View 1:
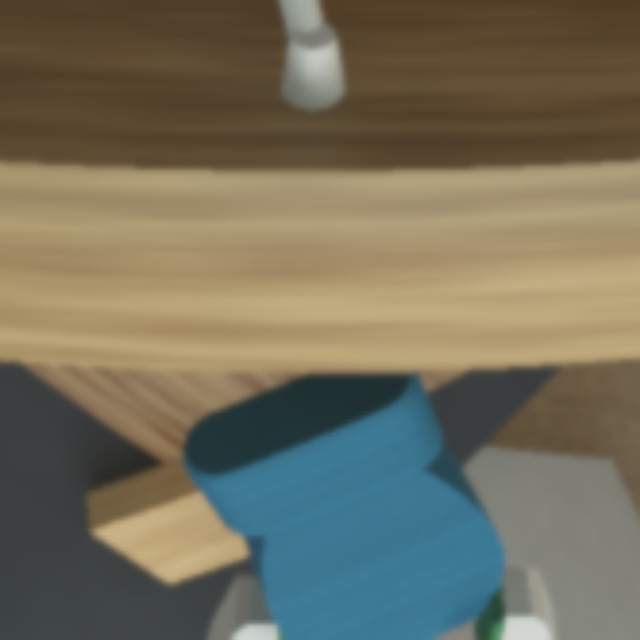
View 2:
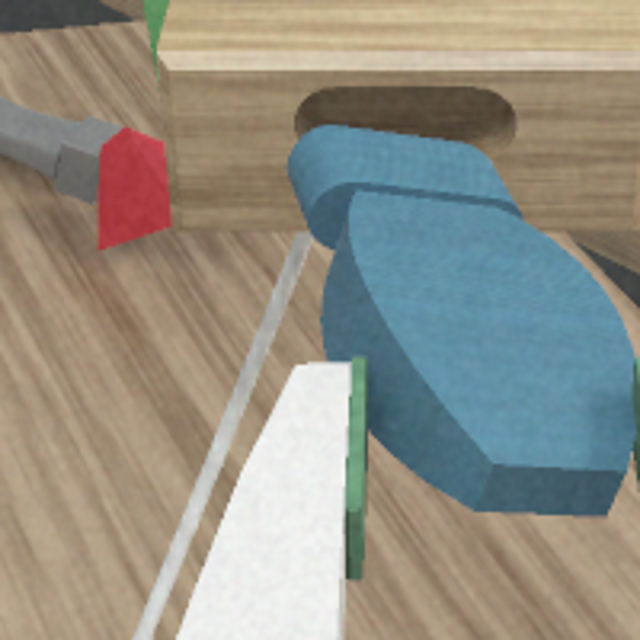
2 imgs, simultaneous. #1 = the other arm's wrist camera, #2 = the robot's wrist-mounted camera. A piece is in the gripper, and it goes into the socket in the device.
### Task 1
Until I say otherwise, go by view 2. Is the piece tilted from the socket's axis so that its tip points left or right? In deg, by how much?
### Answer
16 degrees left

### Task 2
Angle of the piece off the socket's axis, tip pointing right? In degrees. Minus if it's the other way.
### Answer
-16

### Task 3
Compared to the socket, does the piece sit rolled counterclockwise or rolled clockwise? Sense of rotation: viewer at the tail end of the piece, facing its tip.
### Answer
Clockwise

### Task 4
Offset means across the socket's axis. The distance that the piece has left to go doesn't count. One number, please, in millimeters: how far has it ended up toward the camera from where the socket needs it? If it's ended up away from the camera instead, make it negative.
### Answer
+4 mm

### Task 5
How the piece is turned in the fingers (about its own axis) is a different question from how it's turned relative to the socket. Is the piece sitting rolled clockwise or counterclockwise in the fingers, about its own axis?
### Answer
Clockwise

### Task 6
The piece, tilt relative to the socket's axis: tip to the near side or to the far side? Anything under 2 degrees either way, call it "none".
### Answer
none

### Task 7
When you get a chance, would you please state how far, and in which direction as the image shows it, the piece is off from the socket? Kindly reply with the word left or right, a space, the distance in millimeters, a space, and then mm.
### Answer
left 2 mm
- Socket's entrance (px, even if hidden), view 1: (313, 303)
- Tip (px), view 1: (296, 411)
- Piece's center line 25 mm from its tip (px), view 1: (354, 516)
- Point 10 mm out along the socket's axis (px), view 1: (313, 359)
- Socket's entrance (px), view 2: (405, 125)
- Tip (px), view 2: (389, 165)
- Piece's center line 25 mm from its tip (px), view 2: (445, 277)
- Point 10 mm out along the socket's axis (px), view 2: (404, 165)
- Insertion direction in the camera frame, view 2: [0.00, -0.51, 0.86]
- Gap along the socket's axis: 15 mm
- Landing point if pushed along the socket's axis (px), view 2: (391, 103)
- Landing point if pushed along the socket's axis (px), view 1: (294, 329)

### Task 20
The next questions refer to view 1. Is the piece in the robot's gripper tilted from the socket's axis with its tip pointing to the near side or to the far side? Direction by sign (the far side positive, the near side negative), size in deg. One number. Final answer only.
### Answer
1

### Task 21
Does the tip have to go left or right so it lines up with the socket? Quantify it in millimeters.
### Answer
2 mm right
